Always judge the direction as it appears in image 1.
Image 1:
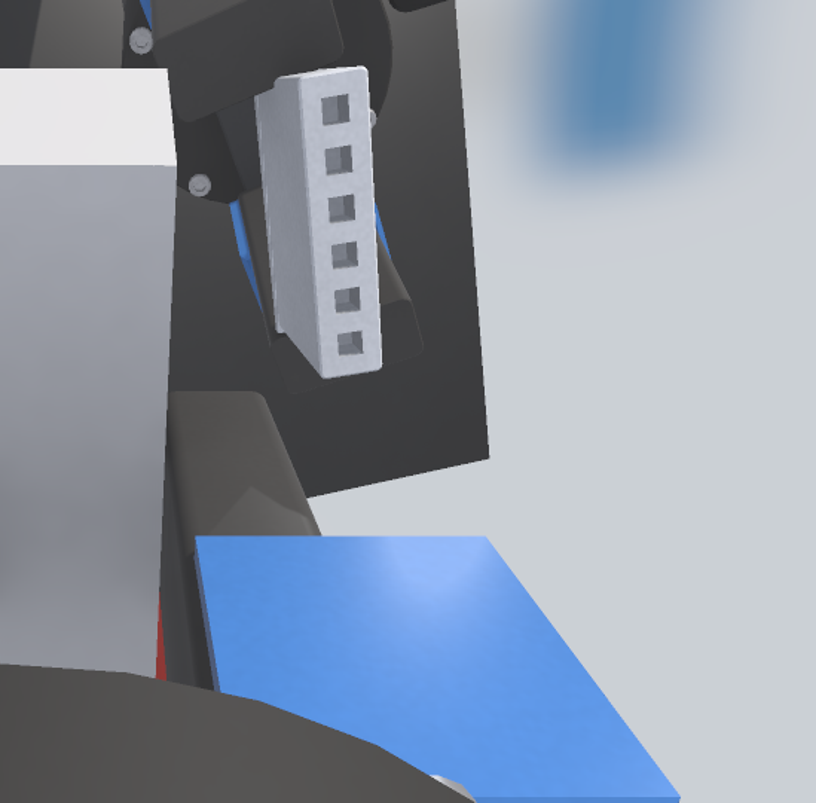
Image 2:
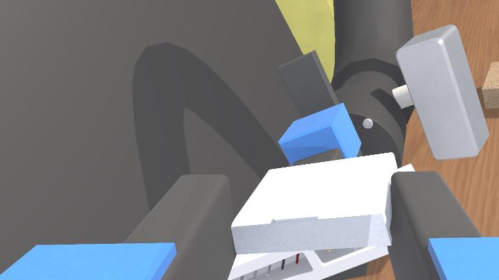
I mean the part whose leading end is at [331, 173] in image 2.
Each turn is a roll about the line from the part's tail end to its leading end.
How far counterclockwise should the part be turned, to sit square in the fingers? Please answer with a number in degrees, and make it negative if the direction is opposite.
+16

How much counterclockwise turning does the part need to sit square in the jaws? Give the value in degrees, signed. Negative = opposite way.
+16
